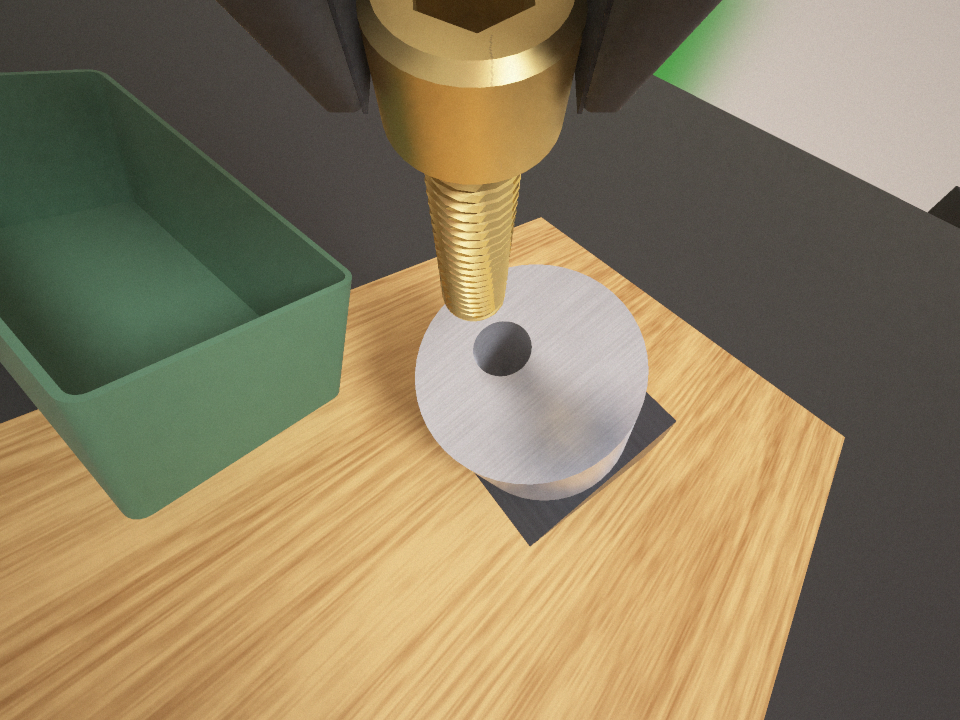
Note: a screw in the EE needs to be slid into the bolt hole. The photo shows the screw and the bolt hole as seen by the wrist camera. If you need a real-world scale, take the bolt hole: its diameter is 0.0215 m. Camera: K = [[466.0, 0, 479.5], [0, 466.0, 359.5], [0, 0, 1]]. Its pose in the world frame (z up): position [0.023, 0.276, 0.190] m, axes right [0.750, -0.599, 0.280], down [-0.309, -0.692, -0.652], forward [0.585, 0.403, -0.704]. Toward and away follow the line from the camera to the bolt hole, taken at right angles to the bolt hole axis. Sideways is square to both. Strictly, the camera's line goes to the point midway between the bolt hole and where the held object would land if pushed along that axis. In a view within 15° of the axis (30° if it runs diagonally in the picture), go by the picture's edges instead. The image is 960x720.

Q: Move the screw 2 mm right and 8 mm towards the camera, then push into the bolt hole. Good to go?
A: No. Swing the screw's rear end 10° left and 7° away from the camera, pivoting on its tip. Then make that move, and slide it straight in.
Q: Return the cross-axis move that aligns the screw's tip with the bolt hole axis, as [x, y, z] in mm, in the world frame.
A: [-0.8, -8.5, -0.6]
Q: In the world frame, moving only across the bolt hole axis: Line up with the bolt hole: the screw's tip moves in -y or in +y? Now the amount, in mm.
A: -y, 9 mm
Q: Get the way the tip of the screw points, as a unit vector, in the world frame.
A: [0.45, 0.17, -0.88]
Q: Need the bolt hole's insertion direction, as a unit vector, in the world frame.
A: [0.58, 0.00, -0.82]
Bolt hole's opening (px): x=502, y=348
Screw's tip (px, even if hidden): x=473, y=293
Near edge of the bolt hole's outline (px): x=513, y=373
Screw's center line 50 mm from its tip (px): x=473, y=188
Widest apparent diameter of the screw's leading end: 58 px
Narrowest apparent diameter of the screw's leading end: 52 px
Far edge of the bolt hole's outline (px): x=491, y=324
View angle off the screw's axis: 26°
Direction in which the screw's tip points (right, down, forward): [-0.01, 0.31, 0.95]
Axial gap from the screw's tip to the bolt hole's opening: 28 mm
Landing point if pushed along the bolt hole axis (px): x=489, y=330
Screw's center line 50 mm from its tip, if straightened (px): x=423, y=181
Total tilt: 13°
